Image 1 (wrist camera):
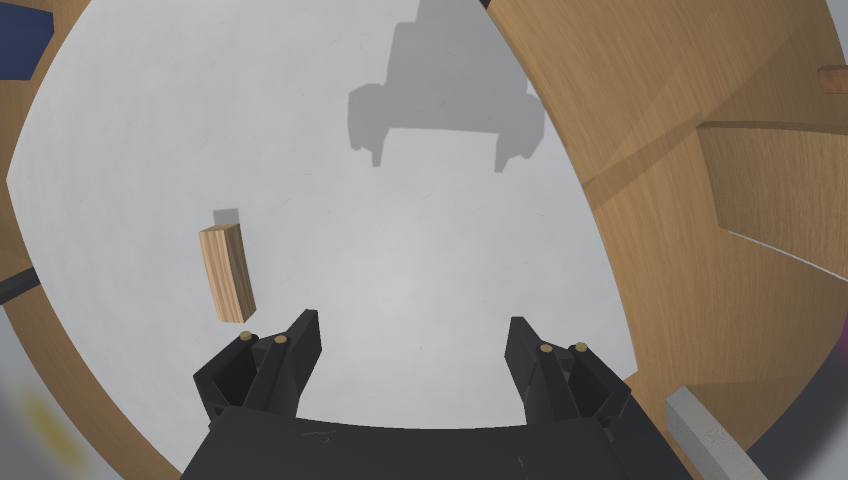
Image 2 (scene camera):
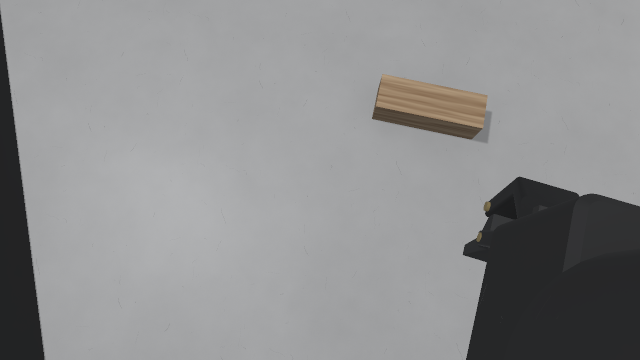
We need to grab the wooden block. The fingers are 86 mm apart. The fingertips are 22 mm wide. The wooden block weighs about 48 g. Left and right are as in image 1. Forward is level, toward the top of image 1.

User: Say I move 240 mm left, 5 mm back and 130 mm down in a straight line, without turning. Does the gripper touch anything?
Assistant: Yes
